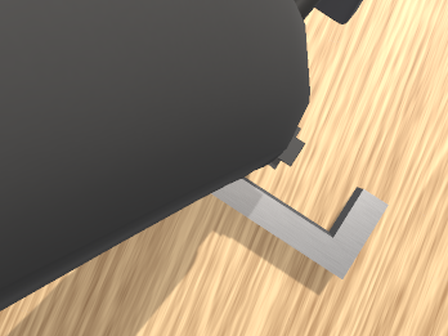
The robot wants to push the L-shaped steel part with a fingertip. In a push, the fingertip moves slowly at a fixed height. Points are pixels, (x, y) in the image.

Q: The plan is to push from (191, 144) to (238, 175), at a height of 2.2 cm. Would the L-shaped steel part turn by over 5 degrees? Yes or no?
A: No
